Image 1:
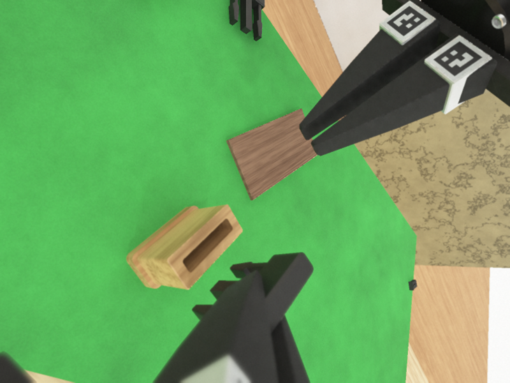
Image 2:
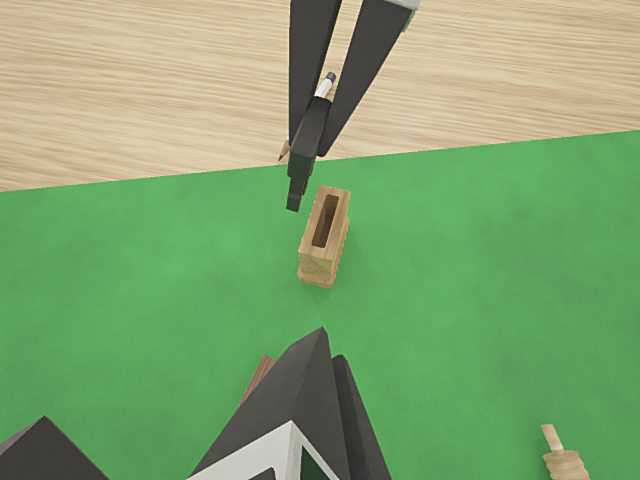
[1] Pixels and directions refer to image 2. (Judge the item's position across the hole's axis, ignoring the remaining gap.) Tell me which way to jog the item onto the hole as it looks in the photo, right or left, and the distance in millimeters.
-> Right, 12.5 millimeters
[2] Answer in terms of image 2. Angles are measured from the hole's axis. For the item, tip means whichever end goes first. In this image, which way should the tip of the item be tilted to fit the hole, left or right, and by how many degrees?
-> Right, 9.4 degrees
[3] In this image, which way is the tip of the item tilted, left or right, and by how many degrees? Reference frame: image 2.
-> Left, 9.4 degrees
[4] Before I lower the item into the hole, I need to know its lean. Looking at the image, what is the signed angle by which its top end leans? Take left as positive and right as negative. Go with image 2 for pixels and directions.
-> -9.4°
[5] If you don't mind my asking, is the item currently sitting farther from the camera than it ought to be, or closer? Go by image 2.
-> farther
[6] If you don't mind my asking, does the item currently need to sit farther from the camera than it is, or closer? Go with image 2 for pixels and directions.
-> closer
